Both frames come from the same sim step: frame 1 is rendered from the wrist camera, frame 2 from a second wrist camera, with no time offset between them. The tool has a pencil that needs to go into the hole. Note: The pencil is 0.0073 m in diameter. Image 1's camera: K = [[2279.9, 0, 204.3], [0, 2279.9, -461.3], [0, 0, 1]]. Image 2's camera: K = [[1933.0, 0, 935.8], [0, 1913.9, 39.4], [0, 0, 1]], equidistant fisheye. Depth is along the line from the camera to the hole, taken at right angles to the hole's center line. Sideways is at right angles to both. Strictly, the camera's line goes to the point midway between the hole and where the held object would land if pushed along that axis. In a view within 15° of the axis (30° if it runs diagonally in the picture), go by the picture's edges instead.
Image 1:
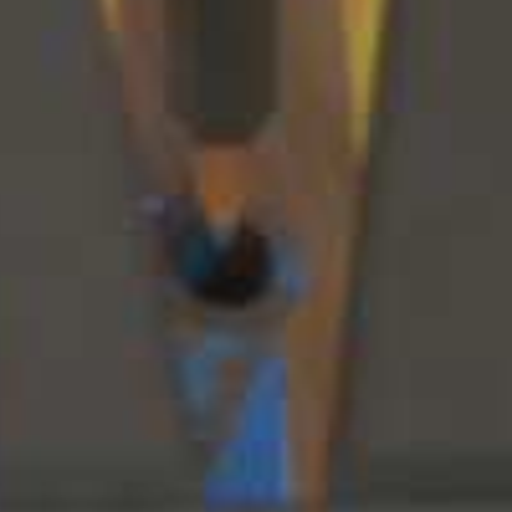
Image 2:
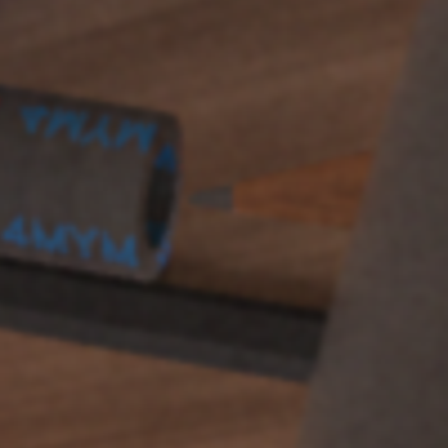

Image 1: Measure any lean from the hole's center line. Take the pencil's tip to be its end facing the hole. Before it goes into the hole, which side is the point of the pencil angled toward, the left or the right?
It's angled toward the right.
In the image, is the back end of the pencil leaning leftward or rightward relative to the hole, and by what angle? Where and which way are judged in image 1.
Leftward, 13.7°
